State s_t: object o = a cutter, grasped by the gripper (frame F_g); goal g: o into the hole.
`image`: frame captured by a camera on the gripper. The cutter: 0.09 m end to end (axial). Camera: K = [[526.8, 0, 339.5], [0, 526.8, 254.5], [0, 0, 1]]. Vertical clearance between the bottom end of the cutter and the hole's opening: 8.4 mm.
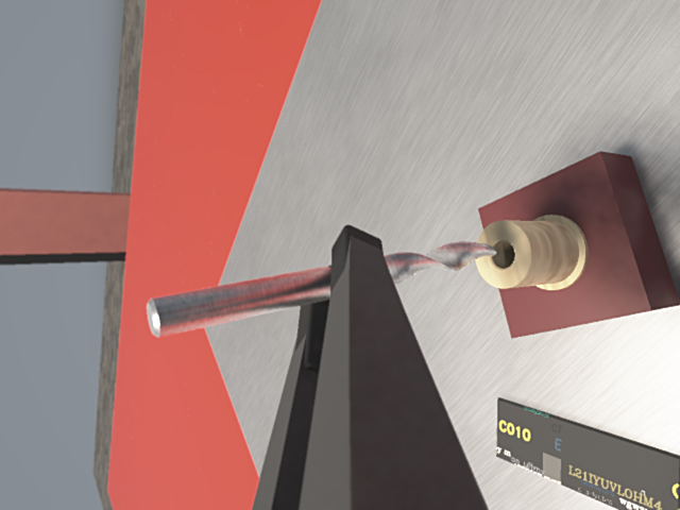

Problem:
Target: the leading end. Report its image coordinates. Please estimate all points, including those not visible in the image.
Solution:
x=485, y=250
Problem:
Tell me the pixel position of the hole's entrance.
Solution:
x=501, y=254
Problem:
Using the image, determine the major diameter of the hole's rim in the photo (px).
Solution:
28
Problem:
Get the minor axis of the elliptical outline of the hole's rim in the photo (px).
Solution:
23
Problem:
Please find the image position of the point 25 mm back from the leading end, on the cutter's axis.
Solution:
x=414, y=264
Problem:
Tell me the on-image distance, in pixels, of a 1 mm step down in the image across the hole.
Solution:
3.5
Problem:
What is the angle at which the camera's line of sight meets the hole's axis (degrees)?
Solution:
38
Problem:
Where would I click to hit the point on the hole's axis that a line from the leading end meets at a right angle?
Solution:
x=482, y=255
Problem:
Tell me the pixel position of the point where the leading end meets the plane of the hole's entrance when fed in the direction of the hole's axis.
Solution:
x=505, y=249
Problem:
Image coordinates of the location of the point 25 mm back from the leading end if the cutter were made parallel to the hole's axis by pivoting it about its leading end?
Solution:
x=420, y=252
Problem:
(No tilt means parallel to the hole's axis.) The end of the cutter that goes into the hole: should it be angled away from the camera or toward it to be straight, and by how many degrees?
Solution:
Away from the camera, 6°
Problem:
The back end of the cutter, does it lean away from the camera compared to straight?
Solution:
Yes
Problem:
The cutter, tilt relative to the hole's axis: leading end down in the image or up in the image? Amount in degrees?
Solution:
7° up
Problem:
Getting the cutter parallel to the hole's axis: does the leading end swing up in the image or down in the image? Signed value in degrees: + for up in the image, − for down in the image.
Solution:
-7
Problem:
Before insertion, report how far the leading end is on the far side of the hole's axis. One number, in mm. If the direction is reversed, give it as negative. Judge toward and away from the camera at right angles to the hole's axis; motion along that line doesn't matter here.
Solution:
-1
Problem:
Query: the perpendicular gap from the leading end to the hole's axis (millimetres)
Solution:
2
